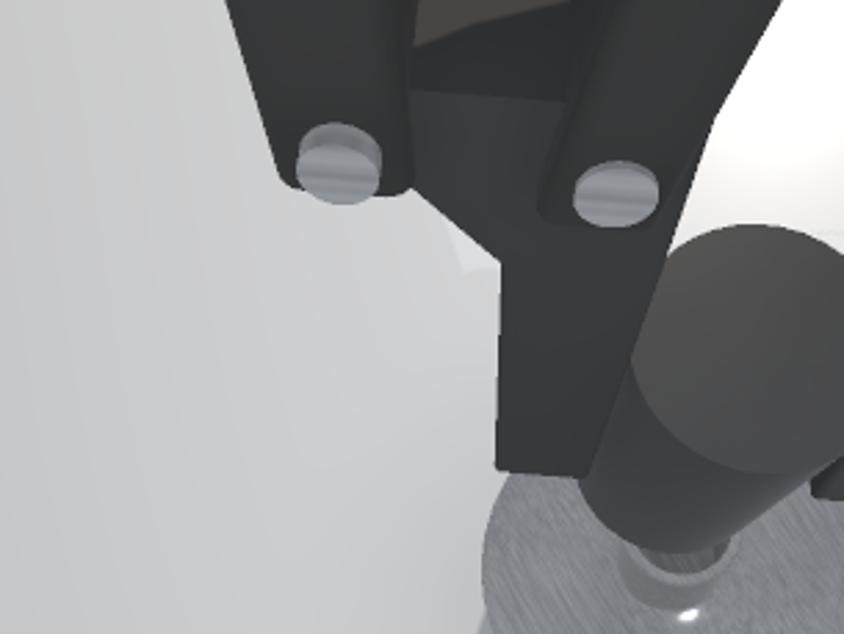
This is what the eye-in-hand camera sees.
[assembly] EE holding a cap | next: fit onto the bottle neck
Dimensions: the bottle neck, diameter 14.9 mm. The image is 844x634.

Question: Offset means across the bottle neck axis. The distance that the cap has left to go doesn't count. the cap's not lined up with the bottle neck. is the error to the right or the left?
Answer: to the left
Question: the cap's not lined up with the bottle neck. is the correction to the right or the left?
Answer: to the right
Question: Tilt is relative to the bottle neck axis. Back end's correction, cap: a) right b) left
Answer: b
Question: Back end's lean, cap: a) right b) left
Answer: a
